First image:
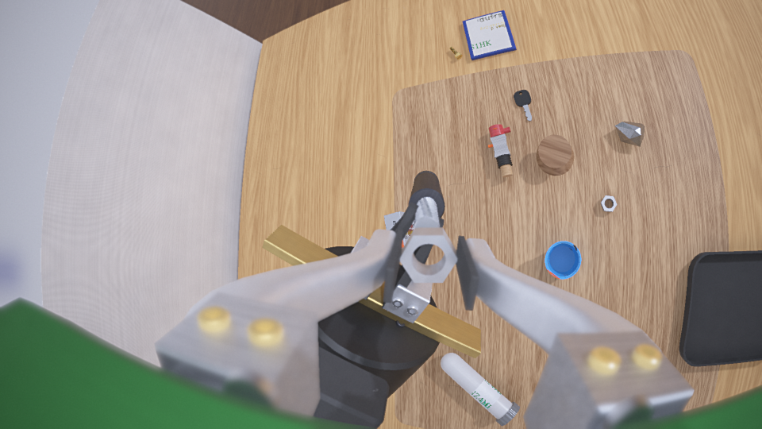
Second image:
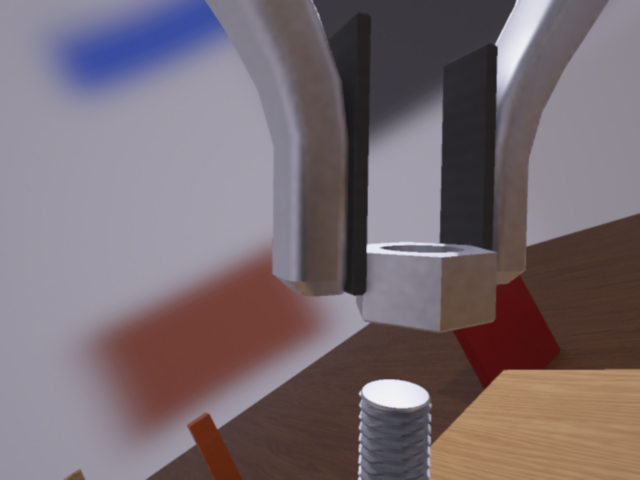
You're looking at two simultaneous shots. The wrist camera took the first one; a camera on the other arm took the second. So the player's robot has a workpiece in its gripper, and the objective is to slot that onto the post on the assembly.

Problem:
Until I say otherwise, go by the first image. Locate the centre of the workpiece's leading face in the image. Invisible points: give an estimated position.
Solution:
(428, 250)
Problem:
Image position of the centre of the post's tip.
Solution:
(426, 229)
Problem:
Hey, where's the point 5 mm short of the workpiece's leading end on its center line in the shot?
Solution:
(428, 255)
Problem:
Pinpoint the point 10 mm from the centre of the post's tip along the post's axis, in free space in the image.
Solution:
(426, 237)
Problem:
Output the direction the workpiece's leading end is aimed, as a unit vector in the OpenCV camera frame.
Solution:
[0.16, -0.25, 0.96]
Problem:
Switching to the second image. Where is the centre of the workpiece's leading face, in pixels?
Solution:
(419, 312)
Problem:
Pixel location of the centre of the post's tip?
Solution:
(395, 392)
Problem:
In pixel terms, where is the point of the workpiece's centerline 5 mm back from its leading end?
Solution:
(420, 275)
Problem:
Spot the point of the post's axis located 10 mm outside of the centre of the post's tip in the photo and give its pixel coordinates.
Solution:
(396, 321)
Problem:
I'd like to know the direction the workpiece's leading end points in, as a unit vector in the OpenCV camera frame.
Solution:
[0.00, 1.00, 0.07]
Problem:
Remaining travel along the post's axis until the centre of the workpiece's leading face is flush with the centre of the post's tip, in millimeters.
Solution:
12 mm
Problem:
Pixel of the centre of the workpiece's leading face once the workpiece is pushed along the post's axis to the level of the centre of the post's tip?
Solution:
(417, 401)
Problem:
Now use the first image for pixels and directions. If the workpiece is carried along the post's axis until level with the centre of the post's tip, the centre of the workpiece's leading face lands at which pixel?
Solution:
(428, 239)
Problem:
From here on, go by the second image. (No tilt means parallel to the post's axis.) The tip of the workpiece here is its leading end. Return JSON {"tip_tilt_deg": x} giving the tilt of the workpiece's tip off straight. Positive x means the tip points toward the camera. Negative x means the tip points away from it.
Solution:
{"tip_tilt_deg": -2}
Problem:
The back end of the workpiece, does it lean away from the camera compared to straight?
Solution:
No
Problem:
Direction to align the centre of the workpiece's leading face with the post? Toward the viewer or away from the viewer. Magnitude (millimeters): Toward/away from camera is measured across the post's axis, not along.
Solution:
Away, 2 mm
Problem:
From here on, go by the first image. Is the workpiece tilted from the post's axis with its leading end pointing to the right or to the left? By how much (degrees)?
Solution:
Right, 1 deg
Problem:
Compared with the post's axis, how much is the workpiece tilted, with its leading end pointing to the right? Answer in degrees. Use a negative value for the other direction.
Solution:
1
